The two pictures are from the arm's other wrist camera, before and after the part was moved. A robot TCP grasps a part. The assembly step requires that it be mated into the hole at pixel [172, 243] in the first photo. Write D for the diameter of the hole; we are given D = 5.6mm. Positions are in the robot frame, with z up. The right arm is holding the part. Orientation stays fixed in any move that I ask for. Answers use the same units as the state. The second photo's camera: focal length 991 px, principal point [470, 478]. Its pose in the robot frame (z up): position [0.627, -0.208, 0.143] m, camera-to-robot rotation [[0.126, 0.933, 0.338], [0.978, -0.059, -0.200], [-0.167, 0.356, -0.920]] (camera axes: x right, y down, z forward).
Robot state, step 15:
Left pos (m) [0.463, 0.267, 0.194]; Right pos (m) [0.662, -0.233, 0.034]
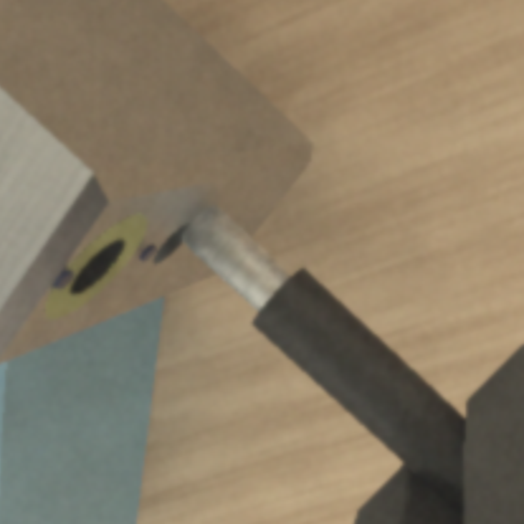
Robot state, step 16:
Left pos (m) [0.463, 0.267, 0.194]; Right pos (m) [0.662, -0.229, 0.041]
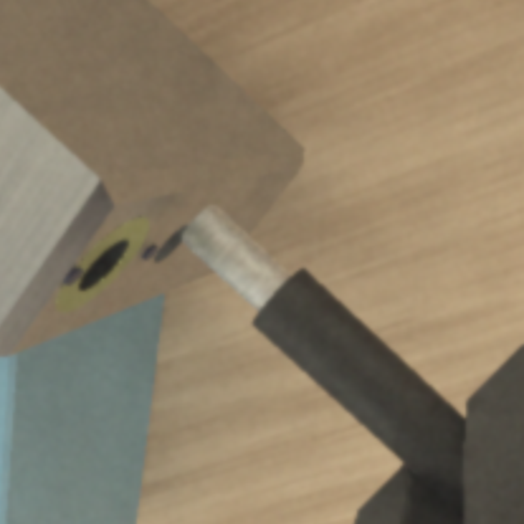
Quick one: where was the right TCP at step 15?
[0.662, -0.233, 0.034]
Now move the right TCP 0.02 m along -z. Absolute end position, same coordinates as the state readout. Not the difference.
[0.662, -0.229, 0.021]
